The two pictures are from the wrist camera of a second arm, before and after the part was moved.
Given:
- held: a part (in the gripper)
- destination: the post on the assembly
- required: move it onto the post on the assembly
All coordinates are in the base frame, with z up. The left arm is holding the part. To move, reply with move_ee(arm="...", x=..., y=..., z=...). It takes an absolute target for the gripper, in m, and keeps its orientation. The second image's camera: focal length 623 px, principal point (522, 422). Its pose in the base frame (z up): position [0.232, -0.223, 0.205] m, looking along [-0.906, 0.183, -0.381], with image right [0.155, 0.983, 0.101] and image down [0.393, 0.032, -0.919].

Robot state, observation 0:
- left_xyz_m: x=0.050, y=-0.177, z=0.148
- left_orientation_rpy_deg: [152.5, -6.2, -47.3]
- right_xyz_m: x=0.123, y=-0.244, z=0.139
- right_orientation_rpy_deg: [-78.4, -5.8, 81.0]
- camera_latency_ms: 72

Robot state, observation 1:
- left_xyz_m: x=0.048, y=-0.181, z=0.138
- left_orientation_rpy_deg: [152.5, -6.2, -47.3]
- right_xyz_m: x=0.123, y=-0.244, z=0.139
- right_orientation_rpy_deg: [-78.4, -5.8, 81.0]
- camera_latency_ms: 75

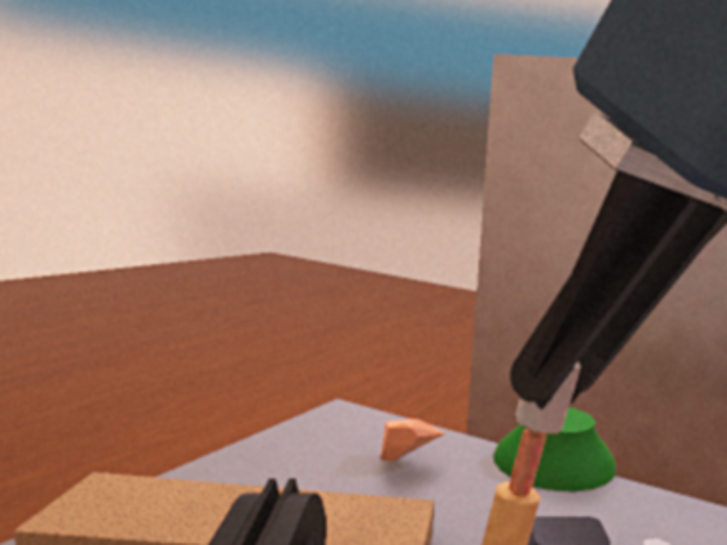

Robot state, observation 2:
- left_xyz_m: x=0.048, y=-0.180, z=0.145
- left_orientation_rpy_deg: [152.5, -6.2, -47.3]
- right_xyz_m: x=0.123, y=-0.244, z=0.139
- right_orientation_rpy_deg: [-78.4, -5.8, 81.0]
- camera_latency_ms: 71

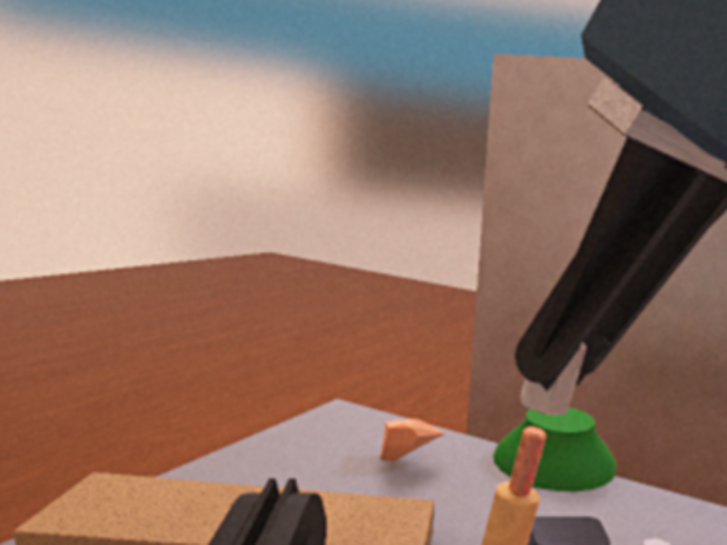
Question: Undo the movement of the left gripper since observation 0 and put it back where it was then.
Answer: move_ee(arm="left", x=0.050, y=-0.177, z=0.148)
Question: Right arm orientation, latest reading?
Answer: [-78.4, -5.8, 81.0]
